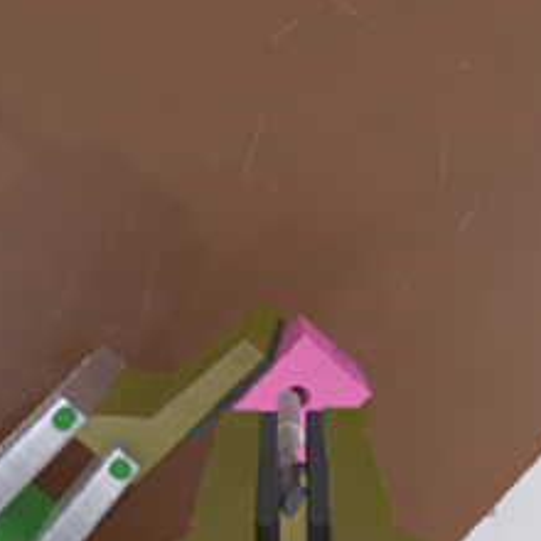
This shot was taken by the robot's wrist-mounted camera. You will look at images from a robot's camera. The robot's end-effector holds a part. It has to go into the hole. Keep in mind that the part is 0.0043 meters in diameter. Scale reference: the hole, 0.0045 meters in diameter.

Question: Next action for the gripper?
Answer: Swing the part's back end 4° away from the camera, pivoting on its leading end. Move the part 2 mm right and 2 mm away from the camera. Then slide it straight in.
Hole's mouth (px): (297,397)
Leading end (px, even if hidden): (287,400)
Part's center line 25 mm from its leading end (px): (289,438)
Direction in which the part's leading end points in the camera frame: [-0.06, -0.04, 1.00]
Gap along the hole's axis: 9 mm
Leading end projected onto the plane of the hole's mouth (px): (286,386)
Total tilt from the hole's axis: 4°
